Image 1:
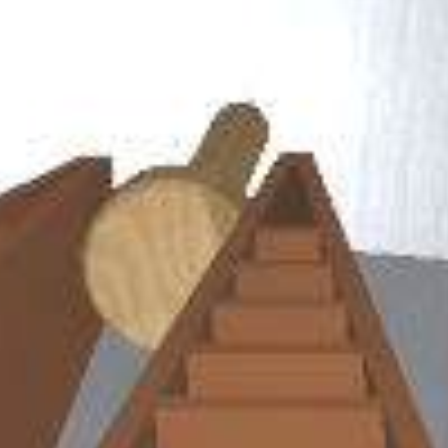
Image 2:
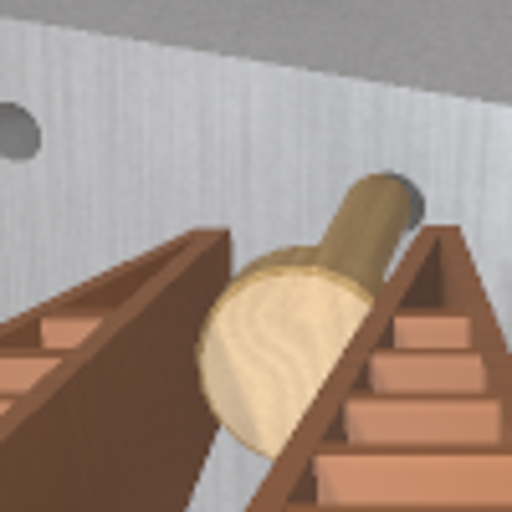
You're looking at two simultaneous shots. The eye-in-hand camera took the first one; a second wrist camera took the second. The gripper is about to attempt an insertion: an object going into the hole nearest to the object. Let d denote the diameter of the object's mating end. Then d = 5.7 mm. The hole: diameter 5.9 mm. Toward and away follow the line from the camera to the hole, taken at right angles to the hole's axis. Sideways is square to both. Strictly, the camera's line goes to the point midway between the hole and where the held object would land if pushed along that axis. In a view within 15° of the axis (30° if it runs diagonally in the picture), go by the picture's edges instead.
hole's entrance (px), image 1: (232, 124)
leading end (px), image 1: (240, 130)
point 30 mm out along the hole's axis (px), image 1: (247, 135)
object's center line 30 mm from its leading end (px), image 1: (190, 233)
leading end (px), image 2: (377, 207)
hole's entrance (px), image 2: (392, 203)
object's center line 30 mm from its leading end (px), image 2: (320, 326)
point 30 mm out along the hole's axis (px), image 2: (271, 405)
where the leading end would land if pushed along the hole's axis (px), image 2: (384, 196)
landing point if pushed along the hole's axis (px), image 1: (239, 130)
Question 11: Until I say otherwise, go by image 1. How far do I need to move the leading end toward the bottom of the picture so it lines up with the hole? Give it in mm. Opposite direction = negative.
-0.6
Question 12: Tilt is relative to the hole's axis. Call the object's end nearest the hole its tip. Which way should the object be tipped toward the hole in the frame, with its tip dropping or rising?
dropping
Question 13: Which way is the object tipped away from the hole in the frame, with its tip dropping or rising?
rising
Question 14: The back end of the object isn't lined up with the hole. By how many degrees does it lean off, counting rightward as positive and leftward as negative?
-10°
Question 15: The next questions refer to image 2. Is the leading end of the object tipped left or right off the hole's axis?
left
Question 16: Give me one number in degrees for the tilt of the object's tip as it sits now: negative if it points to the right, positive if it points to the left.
+2°
